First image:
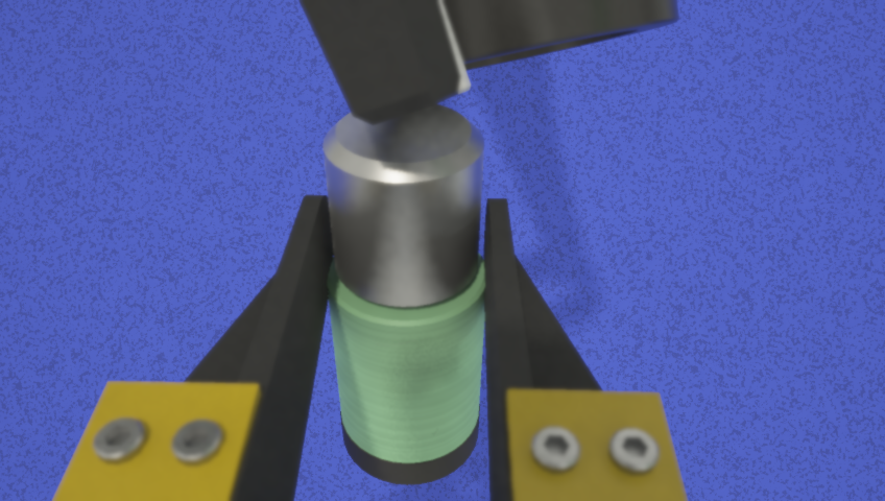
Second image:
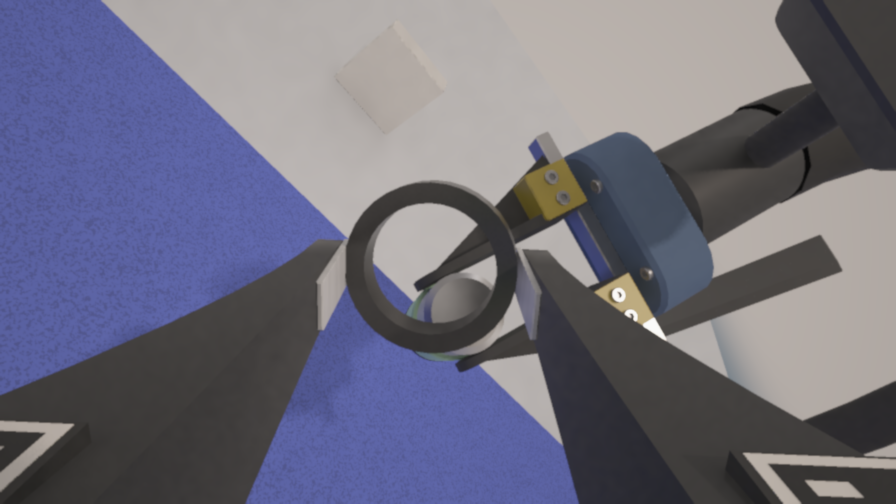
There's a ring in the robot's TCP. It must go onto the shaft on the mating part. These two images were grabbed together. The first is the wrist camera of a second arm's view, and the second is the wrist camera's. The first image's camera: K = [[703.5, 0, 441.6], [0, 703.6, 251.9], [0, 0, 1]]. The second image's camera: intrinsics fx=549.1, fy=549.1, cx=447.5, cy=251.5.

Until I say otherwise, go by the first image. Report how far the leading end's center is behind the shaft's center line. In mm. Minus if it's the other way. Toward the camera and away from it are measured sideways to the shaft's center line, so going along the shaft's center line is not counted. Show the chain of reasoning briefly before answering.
Leading end at (515, 56), shaft at (403, 129)
Gap along the axis ≈ 10.3 mm
Pushed straight on, it lands at (510, 121)
Its miss has a component of 10.4 px away from the viewer
Scale that way ≈ 2.98 px/mm
Offset = 10.4 / 2.98 = 3.5 mm
Answer: 3.5

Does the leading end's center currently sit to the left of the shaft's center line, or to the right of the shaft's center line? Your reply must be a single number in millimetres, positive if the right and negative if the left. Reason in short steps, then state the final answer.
Leading end at (515, 56), shaft at (403, 129)
Gap along the axis ≈ 10.3 mm
Pushed straight on, it lands at (510, 121)
Its miss has a component of 106.3 px to the right
Scale that way ≈ 6.55 px/mm
Offset = 106.3 / 6.55 = 16.2 mm
Answer: 16.2

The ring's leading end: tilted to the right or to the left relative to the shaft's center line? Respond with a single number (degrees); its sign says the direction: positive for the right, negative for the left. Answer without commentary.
13

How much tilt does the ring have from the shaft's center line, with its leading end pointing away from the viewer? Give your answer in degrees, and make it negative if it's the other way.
-24
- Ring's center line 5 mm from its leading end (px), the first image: (509, 21)
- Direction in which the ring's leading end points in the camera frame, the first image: [0.20, 0.96, 0.22]
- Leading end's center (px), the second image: (434, 262)
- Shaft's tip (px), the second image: (465, 312)
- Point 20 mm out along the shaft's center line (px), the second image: (479, 305)
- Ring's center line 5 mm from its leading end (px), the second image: (432, 266)
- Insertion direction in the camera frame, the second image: [-0.14, 0.19, 0.97]
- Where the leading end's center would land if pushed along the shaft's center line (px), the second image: (430, 268)

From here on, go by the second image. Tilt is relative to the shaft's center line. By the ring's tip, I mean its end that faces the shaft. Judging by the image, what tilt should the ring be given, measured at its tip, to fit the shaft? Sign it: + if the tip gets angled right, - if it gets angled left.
-14°
